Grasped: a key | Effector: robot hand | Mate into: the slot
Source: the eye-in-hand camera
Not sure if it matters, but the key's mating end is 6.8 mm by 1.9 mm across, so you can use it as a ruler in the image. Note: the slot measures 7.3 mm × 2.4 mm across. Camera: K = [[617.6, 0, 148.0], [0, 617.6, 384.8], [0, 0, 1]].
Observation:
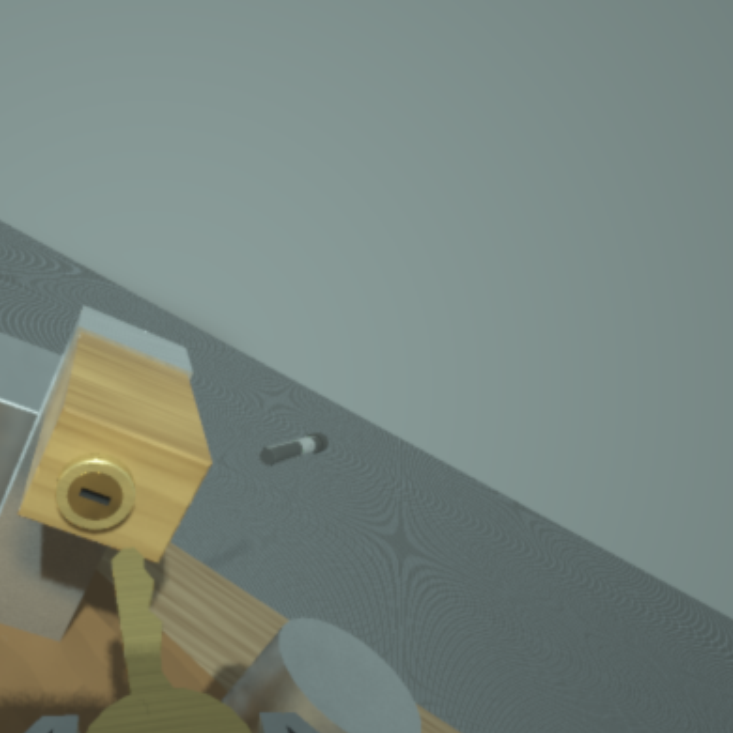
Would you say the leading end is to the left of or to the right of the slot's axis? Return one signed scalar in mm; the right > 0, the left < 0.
7.3
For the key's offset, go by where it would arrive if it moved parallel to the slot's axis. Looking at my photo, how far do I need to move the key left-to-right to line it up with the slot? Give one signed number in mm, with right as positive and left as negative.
-7.3 mm
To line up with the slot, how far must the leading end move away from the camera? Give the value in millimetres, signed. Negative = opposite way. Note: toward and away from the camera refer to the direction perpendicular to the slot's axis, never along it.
5.9
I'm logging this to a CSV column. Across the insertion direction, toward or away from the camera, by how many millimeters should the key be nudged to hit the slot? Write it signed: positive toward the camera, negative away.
-5.9
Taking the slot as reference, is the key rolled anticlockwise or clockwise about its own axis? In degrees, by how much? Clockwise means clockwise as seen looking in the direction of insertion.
24 degrees anticlockwise
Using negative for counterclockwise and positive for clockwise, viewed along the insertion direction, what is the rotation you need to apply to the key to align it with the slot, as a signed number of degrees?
+24°
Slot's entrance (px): (95, 496)
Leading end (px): (129, 551)
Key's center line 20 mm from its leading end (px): (144, 633)
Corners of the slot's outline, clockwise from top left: (82, 486), (111, 497), (107, 505), (78, 495)
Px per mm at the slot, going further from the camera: 3.8
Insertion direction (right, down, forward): [-0.04, -0.36, 0.93]
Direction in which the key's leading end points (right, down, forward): [-0.15, -0.38, 0.91]
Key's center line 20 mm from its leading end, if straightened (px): (130, 632)
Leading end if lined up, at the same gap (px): (88, 577)
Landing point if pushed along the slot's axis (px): (127, 474)
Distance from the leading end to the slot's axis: 9.4 mm
